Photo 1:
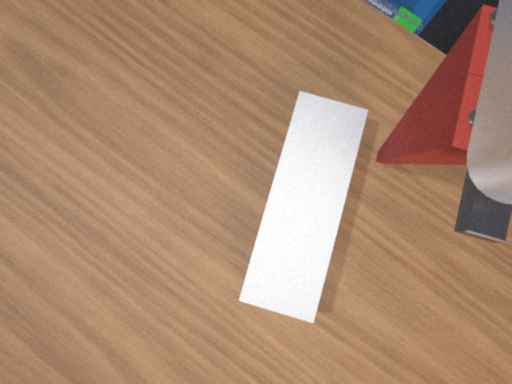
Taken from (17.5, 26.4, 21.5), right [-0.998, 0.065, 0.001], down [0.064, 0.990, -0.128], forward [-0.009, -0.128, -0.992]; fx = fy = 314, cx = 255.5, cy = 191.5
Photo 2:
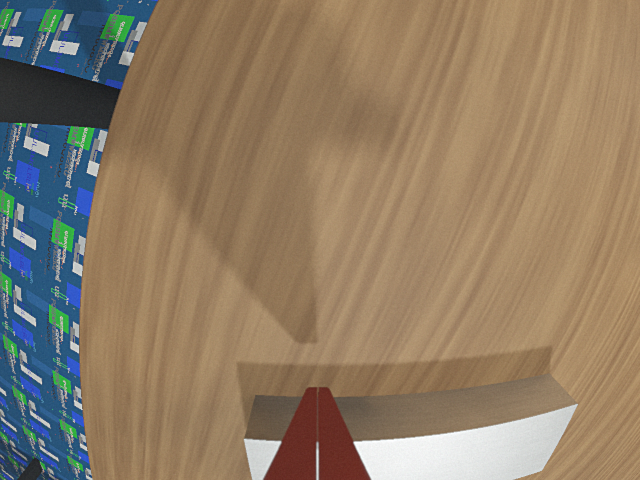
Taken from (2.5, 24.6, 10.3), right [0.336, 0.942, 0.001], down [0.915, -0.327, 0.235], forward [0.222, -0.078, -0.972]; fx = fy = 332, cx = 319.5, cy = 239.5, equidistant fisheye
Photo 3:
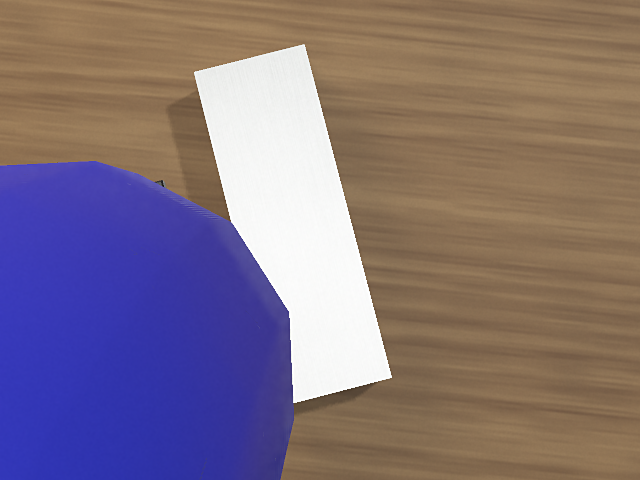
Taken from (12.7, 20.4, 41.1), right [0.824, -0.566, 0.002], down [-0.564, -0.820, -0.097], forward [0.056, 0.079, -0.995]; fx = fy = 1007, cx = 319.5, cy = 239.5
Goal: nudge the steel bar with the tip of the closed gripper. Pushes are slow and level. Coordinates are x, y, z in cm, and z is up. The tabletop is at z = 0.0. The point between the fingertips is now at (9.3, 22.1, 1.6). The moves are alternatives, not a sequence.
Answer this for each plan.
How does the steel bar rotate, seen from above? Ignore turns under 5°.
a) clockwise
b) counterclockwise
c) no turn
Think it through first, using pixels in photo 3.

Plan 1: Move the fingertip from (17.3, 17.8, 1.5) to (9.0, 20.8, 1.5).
Center of mass: (292, 226)
Path: (453, 326) to (234, 383)
Looking along the push, its line passes 5.4 cm left of the center of mass.
Pushing on the left turns it clockwise.
Answer: a

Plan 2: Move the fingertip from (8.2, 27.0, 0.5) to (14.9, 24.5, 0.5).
Center of mass: (292, 226)
Path: (134, 266) to (305, 225)
The line of the push goes through the center of mass.
That leaves almost no lever to turn it.
Answer: c

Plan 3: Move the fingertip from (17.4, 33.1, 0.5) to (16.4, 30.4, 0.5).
Center of mass: (292, 226)
Path: (239, 19) to (256, 86)
The line of the push goes through the center of mass.
That leaves almost no lever to turn it.
Answer: c
